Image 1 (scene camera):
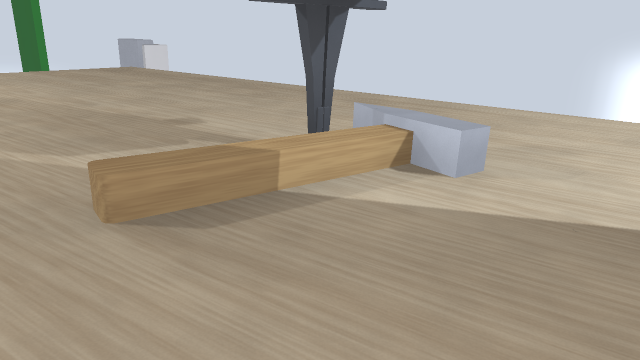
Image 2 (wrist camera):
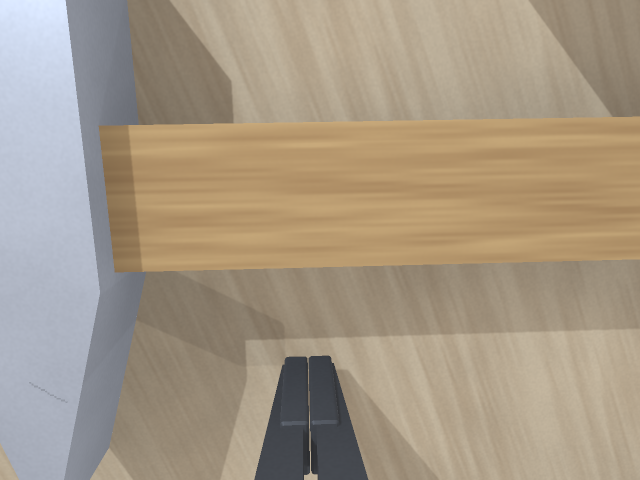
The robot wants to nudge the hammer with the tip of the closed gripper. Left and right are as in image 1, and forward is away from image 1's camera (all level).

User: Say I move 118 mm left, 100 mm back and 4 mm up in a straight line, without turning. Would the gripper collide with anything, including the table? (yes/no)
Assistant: no
